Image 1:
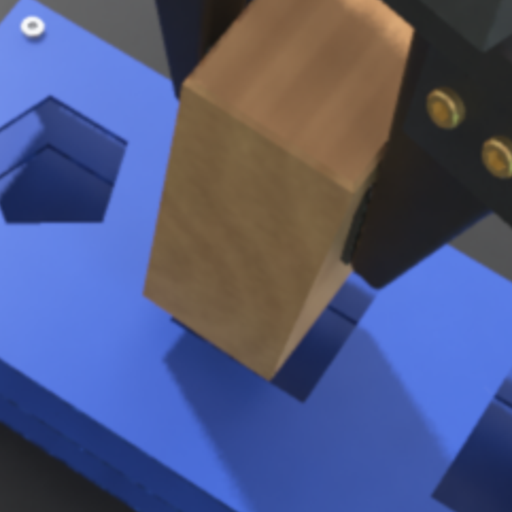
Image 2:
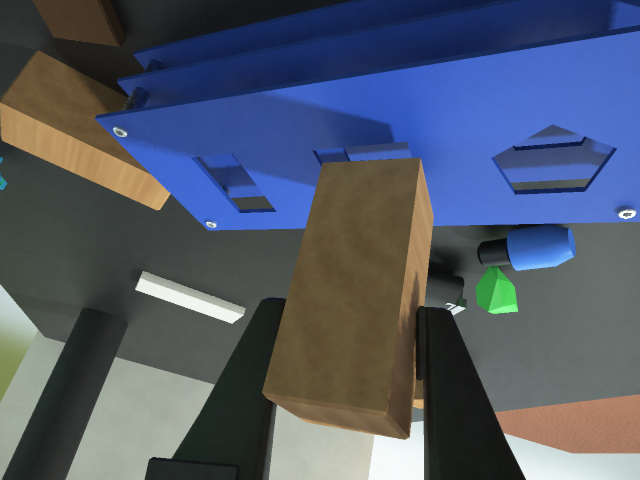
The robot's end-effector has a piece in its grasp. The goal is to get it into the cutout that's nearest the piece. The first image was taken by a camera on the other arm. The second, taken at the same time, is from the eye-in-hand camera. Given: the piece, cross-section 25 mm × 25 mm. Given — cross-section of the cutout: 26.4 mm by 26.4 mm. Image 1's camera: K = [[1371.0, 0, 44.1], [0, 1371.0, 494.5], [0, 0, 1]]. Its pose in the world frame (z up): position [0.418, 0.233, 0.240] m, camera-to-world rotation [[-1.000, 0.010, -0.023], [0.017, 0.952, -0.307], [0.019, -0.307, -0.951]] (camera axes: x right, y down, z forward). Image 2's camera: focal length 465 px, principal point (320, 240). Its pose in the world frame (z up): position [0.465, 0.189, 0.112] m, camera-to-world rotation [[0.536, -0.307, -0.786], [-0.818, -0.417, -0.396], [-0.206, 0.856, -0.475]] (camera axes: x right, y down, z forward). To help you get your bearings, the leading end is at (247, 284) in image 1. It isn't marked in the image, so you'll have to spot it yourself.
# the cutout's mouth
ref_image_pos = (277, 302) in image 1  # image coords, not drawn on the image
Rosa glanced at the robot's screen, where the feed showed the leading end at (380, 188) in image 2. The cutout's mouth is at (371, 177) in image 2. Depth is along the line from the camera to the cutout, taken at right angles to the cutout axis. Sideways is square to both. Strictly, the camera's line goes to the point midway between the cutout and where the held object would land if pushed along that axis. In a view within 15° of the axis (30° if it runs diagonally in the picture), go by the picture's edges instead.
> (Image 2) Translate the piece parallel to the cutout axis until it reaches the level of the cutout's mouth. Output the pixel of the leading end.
(384, 167)

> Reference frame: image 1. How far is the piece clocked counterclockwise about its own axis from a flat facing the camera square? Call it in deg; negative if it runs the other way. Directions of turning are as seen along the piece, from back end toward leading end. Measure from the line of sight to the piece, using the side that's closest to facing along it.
-17

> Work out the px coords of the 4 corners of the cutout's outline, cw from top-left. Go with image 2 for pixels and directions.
(312, 150), (406, 141), (425, 202), (342, 205)

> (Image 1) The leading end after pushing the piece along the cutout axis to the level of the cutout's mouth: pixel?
(241, 303)

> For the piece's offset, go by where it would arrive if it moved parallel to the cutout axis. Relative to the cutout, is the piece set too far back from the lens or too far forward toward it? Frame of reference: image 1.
Too far forward toward the lens, 2.5 mm.

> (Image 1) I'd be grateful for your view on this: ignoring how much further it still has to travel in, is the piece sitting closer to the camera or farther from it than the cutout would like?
closer

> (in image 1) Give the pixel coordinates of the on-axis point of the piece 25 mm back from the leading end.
(274, 207)

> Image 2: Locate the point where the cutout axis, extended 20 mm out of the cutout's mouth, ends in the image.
(359, 236)

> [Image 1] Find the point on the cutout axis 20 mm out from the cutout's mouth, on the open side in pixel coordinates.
(300, 246)

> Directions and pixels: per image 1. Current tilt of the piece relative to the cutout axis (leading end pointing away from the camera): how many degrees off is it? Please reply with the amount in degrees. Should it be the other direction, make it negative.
0

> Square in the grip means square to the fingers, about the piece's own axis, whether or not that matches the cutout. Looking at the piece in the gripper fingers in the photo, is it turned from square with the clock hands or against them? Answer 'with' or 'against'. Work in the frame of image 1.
against

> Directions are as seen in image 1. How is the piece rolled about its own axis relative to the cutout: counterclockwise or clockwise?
Clockwise

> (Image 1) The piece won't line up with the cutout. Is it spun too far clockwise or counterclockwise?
It's spun 2° too far clockwise.

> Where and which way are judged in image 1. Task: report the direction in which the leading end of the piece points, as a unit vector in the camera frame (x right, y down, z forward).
[-0.02, 0.30, 0.95]

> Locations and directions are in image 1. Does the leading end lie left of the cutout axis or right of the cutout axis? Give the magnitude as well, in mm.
5.7 mm left

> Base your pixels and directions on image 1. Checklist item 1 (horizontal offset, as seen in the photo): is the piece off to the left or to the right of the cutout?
Left

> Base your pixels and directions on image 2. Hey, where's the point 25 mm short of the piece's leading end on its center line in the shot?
(365, 271)

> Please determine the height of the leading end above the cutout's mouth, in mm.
7.2

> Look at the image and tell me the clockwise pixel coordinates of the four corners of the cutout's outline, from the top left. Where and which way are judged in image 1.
(252, 206), (383, 285), (303, 403), (169, 320)
